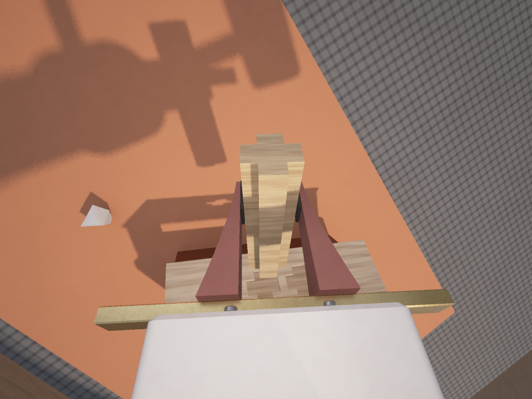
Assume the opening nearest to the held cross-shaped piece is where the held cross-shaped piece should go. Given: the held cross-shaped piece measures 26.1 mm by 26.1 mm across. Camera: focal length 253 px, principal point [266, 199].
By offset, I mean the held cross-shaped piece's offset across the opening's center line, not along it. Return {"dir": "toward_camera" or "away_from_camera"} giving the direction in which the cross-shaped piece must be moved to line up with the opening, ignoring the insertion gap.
{"dir": "toward_camera"}
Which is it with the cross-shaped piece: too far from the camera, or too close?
Too far from the camera, 6.9 mm.
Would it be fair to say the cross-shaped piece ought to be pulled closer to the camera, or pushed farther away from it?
pulled
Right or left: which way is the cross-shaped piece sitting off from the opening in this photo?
left
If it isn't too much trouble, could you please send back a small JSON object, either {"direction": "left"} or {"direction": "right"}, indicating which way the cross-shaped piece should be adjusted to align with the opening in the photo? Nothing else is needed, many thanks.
{"direction": "right"}
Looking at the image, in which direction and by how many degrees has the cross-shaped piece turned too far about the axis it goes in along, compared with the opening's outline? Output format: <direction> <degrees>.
clockwise 8
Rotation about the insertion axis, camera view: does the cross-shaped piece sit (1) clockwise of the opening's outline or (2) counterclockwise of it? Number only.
1
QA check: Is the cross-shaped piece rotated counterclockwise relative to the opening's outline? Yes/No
No
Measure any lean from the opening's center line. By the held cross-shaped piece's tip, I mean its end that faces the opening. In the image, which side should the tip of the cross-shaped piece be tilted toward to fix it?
Left
